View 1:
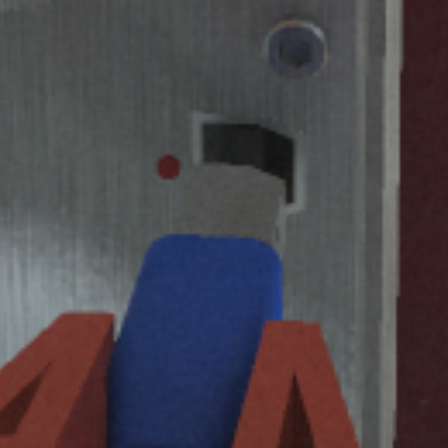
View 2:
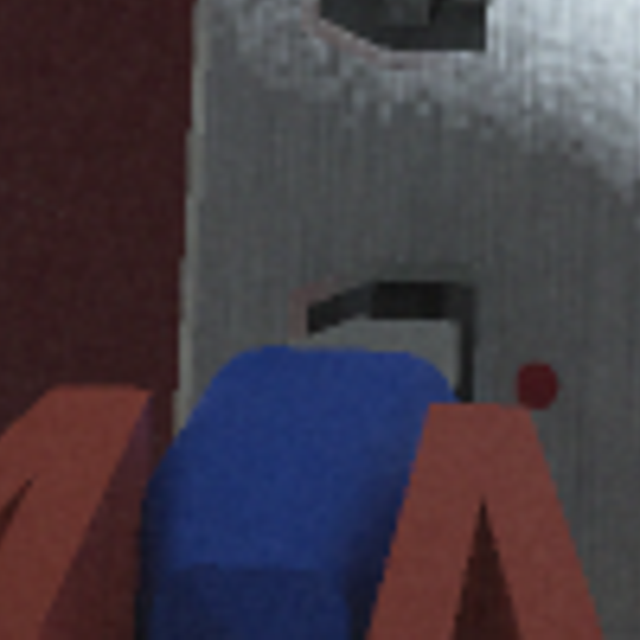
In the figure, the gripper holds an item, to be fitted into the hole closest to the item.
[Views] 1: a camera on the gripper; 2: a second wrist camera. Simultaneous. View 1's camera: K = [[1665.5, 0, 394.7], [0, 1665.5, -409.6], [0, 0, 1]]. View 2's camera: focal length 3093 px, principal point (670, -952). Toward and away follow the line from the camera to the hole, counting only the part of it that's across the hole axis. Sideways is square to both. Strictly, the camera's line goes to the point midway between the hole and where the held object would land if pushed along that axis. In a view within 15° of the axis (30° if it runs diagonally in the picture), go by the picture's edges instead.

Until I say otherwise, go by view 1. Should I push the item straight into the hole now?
Yes. It's lined up and straight, so push it straight in.
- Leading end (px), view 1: (239, 208)
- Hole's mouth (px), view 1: (248, 169)
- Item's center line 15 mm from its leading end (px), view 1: (208, 332)
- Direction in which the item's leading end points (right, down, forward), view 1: [0.06, -0.22, 0.97]
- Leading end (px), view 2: (370, 414)
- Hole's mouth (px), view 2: (389, 377)
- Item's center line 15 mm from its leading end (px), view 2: (318, 532)
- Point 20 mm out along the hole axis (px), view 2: (319, 527)
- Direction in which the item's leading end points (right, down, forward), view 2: [0.04, 0.14, 0.99]
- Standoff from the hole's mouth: 5.6 mm
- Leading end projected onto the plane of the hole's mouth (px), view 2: (387, 377)
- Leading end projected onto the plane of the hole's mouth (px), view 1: (249, 169)
